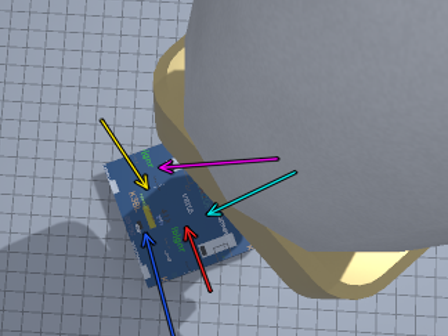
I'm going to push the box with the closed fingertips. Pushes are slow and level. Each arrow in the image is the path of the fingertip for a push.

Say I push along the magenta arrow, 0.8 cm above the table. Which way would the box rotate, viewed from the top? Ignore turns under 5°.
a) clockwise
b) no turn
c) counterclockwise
c
